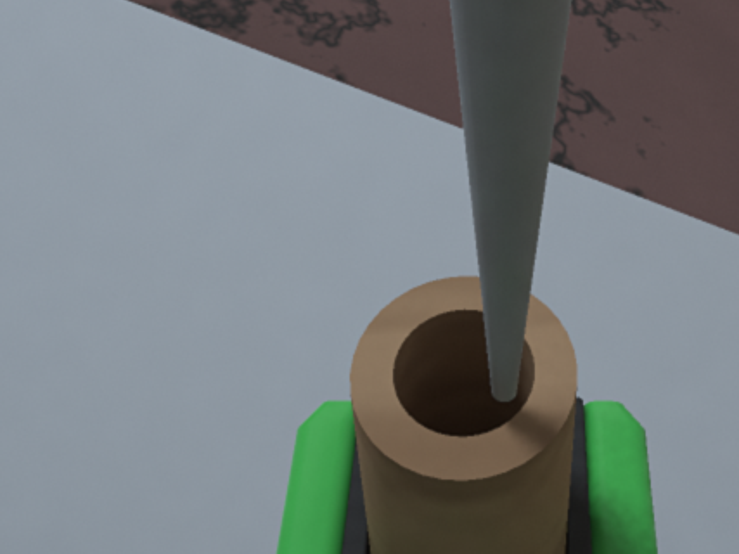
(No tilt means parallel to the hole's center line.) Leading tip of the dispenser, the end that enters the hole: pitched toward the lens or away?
Toward the lens
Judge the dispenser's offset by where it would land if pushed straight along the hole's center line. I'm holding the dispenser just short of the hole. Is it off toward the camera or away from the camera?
It's off toward the camera.
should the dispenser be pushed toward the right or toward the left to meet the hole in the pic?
toward the left
